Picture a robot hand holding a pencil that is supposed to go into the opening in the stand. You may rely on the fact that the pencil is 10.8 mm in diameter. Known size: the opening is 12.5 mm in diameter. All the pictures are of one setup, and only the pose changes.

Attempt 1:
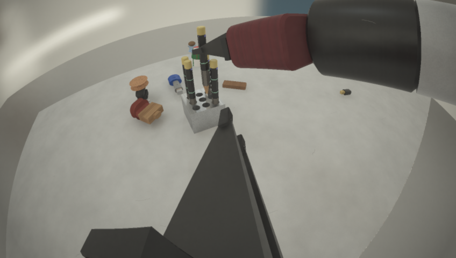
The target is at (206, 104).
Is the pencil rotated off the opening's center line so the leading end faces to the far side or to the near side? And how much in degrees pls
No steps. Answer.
Far side, 2°

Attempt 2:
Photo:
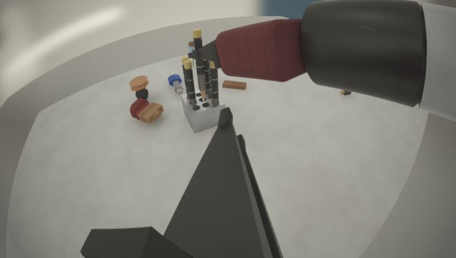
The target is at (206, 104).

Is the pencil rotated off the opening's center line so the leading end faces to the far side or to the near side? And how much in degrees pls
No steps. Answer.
Near side, 1°

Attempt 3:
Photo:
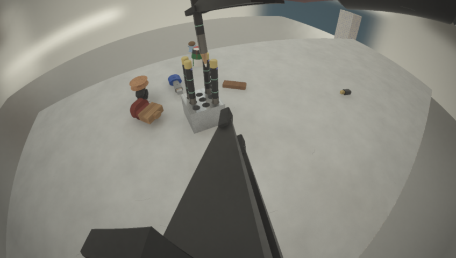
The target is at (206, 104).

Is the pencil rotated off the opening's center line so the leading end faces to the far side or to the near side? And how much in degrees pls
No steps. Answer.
Near side, 2°
